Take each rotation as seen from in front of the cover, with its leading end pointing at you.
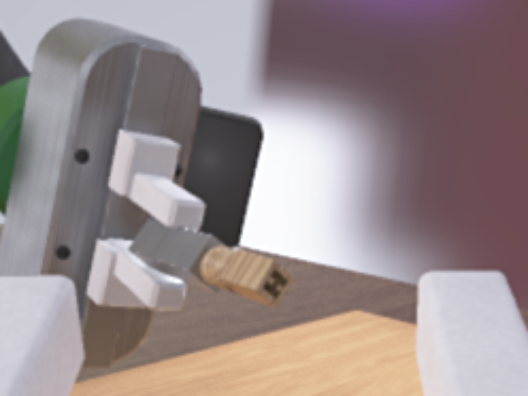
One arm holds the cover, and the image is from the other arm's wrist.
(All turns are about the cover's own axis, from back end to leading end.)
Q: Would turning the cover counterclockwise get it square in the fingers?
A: Yes
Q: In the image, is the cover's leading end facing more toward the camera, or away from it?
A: Toward
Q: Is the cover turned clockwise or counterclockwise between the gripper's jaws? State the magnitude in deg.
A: 31° clockwise
